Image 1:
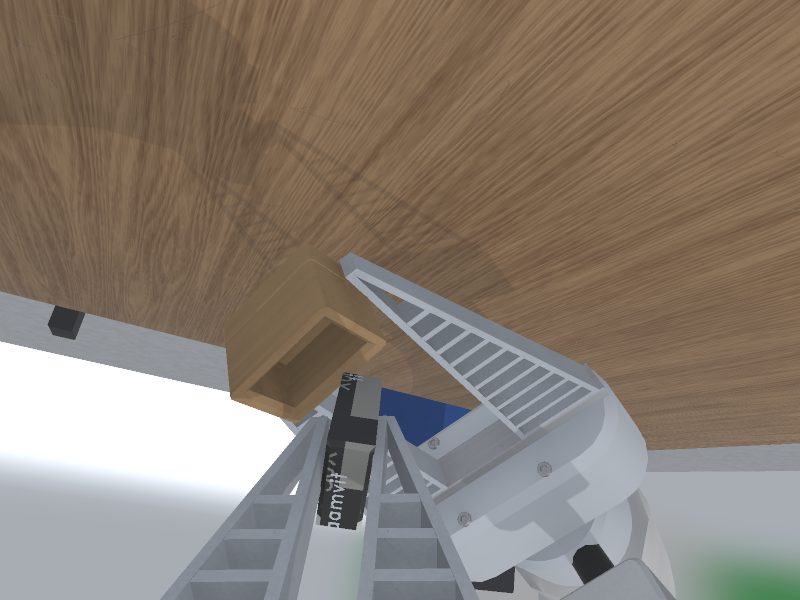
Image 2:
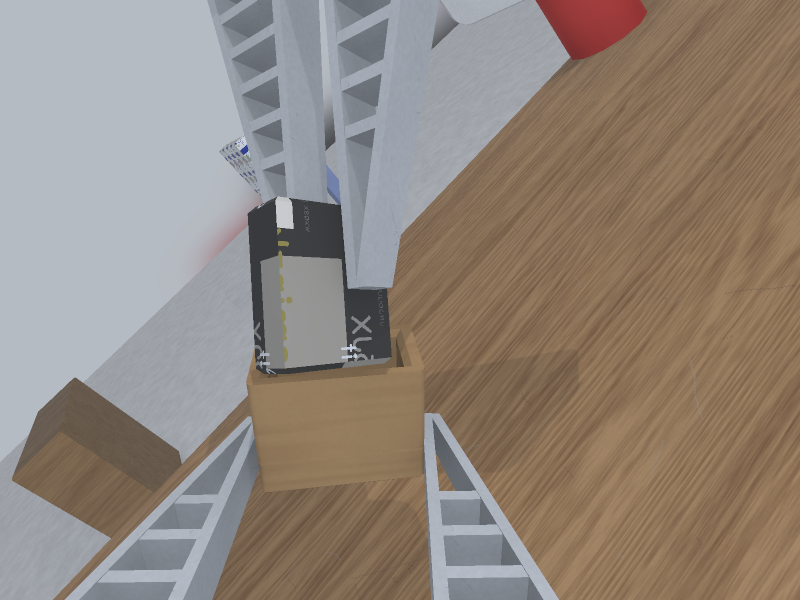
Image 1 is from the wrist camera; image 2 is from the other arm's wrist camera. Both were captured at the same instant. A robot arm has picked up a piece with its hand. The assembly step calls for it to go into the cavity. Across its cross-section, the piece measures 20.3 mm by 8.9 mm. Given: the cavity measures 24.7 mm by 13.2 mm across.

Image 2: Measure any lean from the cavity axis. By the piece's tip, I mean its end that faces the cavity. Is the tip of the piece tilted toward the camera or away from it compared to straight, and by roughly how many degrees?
Toward the camera, 27°

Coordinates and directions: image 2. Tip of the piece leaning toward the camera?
Yes

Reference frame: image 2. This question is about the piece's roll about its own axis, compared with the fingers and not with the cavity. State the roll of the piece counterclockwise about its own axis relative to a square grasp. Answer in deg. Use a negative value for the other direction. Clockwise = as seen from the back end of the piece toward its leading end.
-11

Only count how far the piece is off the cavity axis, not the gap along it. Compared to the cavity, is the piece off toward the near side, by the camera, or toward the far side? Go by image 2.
Toward the near side, 15 mm.

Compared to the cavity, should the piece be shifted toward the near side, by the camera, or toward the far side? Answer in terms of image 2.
Toward the far side, 15 mm.

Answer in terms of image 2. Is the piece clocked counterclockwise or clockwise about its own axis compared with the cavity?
counterclockwise

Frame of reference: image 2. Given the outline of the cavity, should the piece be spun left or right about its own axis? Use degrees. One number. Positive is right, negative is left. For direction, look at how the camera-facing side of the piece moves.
-36
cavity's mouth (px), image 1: (309, 369)
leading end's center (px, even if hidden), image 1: (357, 411)
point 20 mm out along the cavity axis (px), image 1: (327, 444)
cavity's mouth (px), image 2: (335, 351)
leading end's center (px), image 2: (326, 368)
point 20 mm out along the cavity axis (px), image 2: (328, 251)
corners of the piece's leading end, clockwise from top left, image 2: (264, 374), (358, 363), (384, 363), (287, 374)
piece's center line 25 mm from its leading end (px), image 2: (317, 216)
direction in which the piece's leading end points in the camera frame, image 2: [0.07, 1.00, -0.07]
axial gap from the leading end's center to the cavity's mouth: 0.005 m
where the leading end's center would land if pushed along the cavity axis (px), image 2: (329, 394)
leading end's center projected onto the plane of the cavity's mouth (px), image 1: (352, 395)
